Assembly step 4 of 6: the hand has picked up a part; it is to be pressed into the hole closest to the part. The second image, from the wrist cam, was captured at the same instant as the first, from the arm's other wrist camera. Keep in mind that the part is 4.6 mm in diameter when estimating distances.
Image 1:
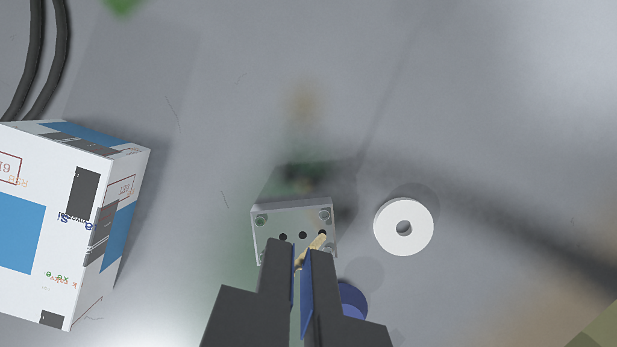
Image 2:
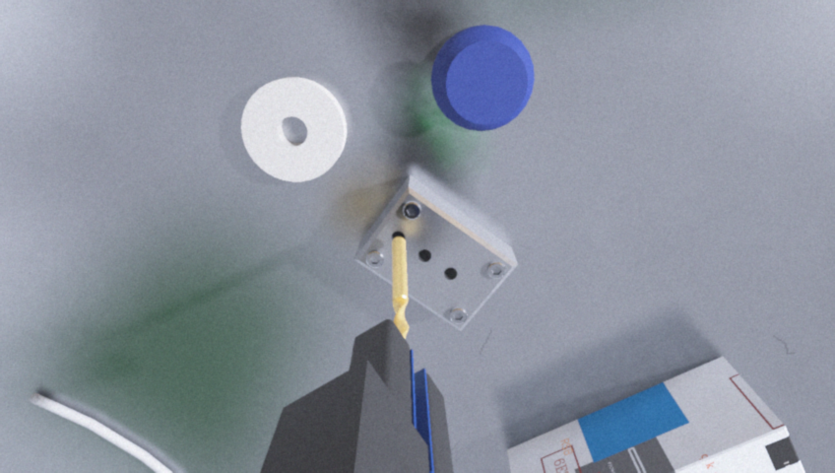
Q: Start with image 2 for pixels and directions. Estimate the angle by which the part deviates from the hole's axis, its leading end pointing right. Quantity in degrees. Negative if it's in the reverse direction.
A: -5
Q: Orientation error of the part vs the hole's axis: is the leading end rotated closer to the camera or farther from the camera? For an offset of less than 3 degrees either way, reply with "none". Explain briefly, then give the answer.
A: If it were straight, the part would be seen about 20° from end-on
It's seen about 34° from end-on
Its rear end leans 34 - 20 = 14° farther from the camera, so its leading end points closer to the camera
=> Closer
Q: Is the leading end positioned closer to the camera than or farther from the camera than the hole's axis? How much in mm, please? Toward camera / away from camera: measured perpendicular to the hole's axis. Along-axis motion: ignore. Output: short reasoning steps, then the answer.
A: Image 2: leading end at [398, 241], hole at [398, 237]
Image 1: leading end at [322, 237], hole at [322, 233]
Let g be the gap along the axis, d the offset away from image 2's camera, and s the offset to the right in image 2
s ≈ 0.4 mm
In image 2 it looks 1.3 mm out along the axis: 0.34 g + 0.94 d = 1.3
In image 1 it looks 2.1 mm out along the axis: 0.33 g - 0.85 d + 0.4 s = 2.1
Solving: g = 4.9 mm, d = -0.4 mm
=> Closer, 0.4 mm
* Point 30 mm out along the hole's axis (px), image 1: [325, 253]
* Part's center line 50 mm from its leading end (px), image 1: [303, 259]
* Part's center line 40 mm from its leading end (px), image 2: [400, 322]
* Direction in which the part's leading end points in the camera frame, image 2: [-0.04, -0.56, 0.83]
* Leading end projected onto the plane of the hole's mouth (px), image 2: [399, 236]
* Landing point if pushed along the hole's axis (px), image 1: [322, 234]
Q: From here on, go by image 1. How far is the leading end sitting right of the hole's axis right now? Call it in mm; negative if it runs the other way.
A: -0.2
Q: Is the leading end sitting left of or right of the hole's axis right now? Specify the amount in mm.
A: Left, 0.2 mm
